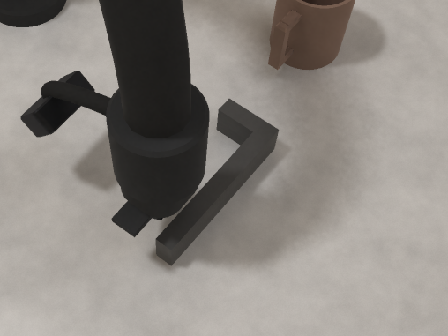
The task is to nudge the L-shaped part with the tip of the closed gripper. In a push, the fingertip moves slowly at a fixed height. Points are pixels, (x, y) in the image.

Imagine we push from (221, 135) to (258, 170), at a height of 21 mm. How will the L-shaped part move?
It slides, and turns clockwise by about 15° (seen from above).
